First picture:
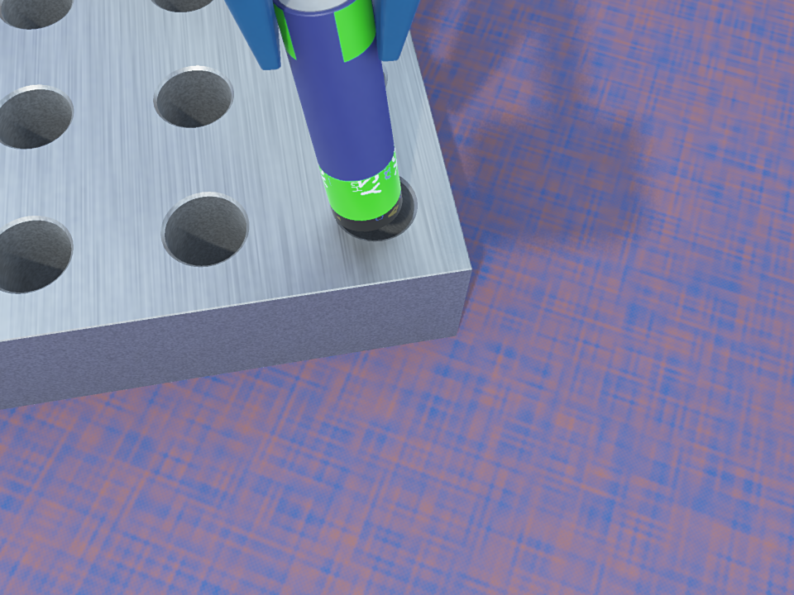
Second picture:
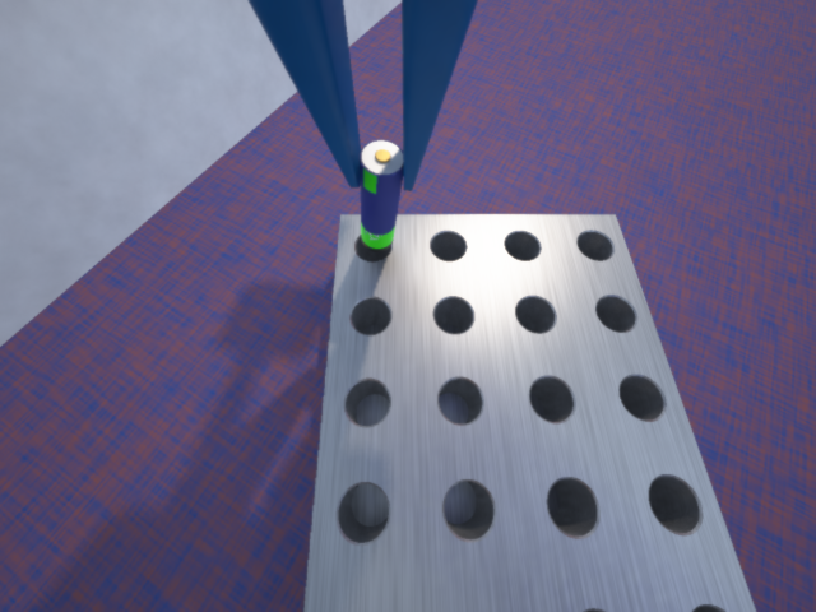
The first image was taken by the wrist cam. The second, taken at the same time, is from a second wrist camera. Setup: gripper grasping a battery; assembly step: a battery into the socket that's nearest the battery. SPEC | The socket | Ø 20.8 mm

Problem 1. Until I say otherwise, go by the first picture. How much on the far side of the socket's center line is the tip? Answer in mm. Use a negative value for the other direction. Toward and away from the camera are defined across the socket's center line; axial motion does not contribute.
-2.5

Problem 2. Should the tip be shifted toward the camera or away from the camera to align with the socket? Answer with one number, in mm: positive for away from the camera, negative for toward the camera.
+2.5

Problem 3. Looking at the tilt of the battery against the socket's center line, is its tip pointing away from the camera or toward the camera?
toward

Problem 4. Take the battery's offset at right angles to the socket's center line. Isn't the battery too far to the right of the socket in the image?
No

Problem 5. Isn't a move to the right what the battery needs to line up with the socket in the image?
Yes

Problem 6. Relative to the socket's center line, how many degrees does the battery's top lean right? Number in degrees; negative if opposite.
-7

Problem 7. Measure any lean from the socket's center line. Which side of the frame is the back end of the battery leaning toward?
Left
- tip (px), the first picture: [366, 203]
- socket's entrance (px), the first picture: [374, 204]
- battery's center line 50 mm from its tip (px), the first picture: [332, 46]
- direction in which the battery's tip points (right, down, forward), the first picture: [0.10, 0.51, 0.85]
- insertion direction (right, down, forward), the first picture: [-0.02, 0.44, 0.90]
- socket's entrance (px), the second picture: [373, 245]
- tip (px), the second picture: [377, 238]
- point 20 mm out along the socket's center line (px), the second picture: [370, 224]
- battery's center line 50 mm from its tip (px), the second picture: [381, 181]
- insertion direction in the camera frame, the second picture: [-0.02, 0.44, 0.90]
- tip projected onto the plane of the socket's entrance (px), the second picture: [377, 242]
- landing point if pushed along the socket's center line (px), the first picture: [366, 212]

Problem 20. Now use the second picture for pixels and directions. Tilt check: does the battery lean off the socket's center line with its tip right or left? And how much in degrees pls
left, 5°

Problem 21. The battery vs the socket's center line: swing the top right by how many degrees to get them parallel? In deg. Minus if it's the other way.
-5

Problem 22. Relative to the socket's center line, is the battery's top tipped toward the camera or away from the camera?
toward

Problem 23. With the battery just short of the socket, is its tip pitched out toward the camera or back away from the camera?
Back away from the camera
